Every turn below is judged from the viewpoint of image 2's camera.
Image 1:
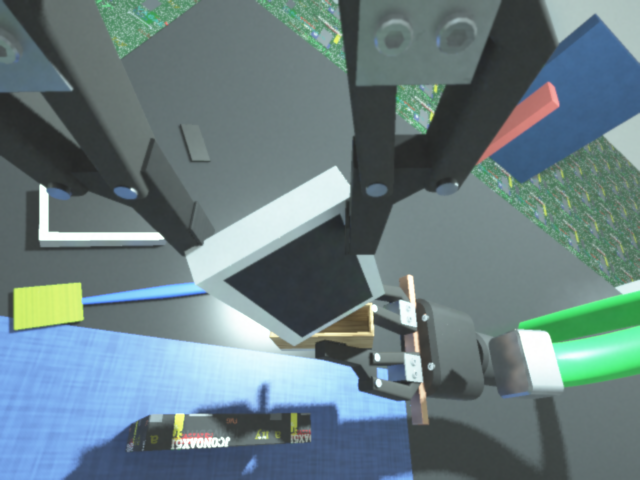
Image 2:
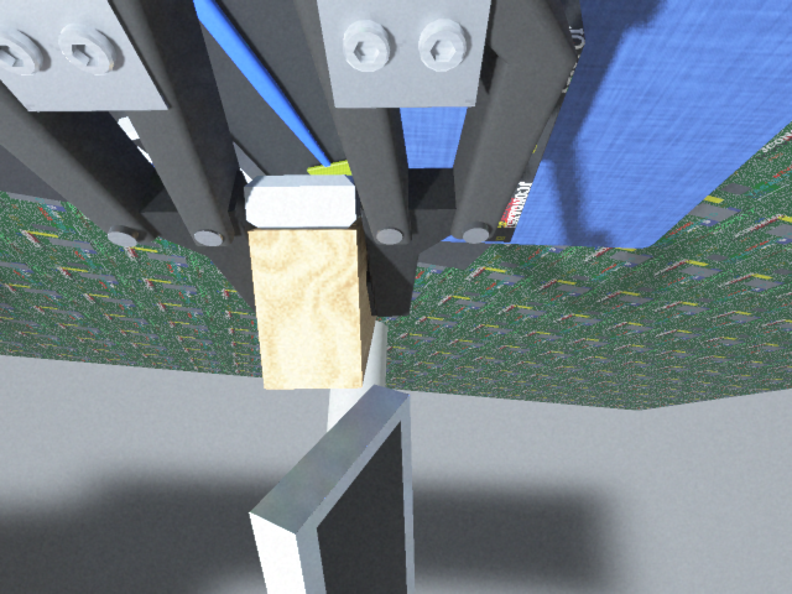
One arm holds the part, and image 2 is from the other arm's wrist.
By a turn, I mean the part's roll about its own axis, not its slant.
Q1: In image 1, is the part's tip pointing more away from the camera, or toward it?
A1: Away

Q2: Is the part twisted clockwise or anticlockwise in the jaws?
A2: Clockwise

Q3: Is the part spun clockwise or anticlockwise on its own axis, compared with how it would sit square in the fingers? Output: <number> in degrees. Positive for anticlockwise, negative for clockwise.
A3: -27

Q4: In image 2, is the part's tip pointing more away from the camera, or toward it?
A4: Toward
